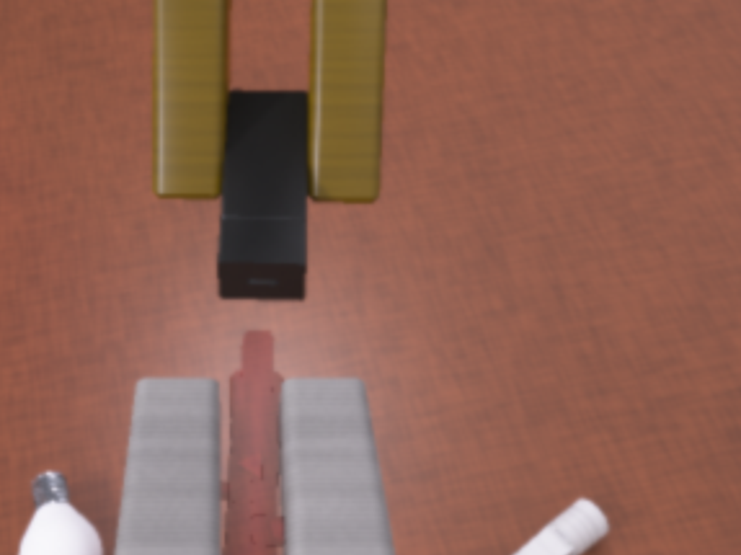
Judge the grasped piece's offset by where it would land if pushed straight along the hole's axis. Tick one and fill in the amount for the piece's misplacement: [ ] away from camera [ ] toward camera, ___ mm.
Toward camera, 14 mm
